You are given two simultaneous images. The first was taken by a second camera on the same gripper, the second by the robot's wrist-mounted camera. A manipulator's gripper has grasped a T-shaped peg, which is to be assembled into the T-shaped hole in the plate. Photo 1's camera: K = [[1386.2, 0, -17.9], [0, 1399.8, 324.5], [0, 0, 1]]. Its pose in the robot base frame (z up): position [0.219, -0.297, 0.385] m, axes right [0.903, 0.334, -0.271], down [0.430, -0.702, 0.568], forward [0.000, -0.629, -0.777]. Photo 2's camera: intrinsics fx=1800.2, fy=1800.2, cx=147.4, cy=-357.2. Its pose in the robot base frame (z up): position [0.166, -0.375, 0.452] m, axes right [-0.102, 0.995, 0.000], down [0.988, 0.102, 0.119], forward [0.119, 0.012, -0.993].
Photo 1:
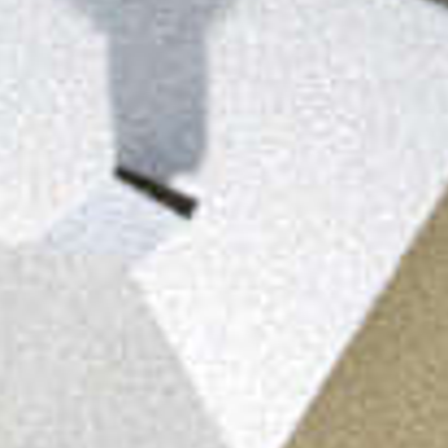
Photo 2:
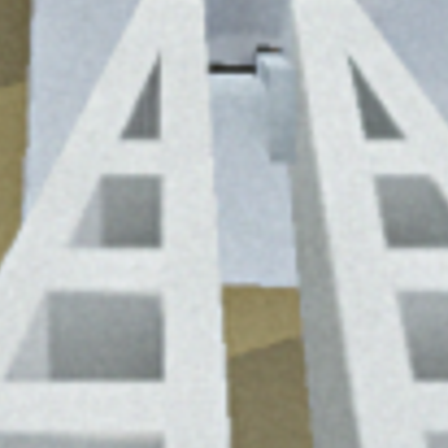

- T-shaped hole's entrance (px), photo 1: (141, 218)
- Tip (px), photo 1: (136, 234)
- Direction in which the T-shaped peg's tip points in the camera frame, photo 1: [0.54, -0.45, 0.71]
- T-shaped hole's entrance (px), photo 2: (239, 83)
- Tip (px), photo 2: (239, 92)
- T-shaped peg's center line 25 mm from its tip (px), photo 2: (248, 112)
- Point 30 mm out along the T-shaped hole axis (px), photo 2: (258, 220)
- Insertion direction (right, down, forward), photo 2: [0.00, -0.12, 0.99]
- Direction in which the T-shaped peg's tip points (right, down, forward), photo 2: [0.02, 0.18, 0.98]
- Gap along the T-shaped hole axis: 2.4 mm
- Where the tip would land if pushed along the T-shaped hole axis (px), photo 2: (238, 83)
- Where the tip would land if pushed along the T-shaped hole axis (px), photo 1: (141, 218)
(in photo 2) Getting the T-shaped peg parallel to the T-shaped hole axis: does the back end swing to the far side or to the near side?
Far side
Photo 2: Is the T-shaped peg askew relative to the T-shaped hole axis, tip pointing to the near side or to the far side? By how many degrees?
Far side, 17°
